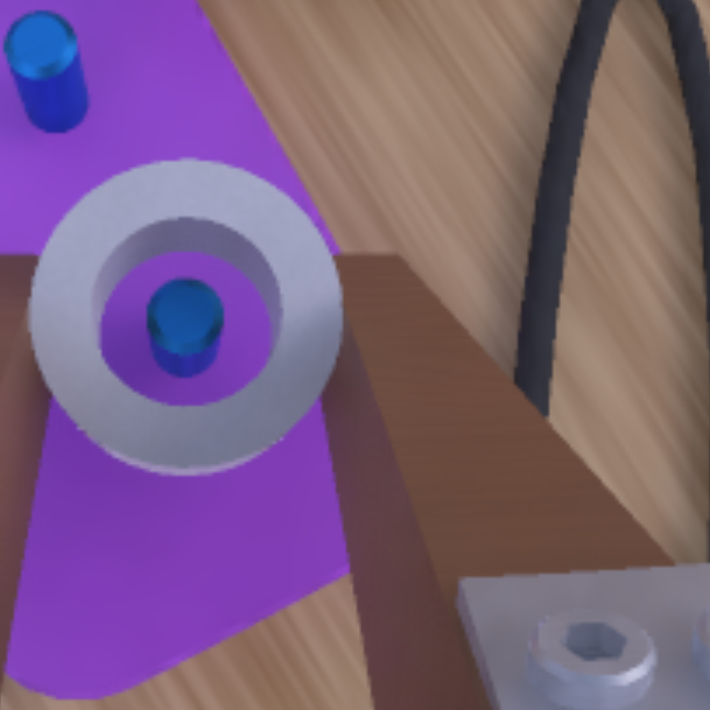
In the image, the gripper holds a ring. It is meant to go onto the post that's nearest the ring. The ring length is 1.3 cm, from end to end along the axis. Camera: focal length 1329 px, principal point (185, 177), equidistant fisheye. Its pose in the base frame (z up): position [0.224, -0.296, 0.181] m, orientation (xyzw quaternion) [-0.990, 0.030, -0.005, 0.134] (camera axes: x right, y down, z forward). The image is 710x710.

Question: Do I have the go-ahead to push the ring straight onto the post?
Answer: Yes. It's lined up and straight, so guide it straight on.
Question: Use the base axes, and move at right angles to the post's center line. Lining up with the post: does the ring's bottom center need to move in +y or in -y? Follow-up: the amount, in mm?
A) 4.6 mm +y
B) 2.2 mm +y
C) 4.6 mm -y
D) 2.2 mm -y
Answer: B
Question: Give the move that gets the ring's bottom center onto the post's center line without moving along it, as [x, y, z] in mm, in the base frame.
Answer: [0.1, 2.2, 0.0]
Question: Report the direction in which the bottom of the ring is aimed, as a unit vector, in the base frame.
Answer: [-0.01, 0.00, -1.00]
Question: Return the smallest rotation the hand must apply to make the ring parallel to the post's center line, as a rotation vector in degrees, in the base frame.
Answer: [0, 0, 0]
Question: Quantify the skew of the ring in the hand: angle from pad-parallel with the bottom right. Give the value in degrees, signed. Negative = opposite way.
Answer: -0.5
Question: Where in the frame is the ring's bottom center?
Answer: (185, 335)
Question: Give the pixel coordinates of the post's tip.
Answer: (185, 314)
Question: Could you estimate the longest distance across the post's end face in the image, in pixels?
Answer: 58
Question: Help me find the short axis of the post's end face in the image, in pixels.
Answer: 57
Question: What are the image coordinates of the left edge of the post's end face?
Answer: (155, 314)
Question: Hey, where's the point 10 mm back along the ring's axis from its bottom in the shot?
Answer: (186, 317)
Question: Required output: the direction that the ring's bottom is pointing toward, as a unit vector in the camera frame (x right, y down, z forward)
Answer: [-0.01, 0.27, 0.96]
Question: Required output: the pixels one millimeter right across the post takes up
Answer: 10.7
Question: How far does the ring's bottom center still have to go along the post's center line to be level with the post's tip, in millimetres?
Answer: Hard to tell when looking along the axis: probably 0 to 8 mm. A side view would settle it.
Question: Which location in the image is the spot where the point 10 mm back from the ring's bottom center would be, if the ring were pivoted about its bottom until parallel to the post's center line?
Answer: (185, 317)
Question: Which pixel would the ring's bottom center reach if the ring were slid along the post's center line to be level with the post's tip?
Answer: (185, 337)
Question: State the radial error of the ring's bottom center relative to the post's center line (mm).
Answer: 2.2
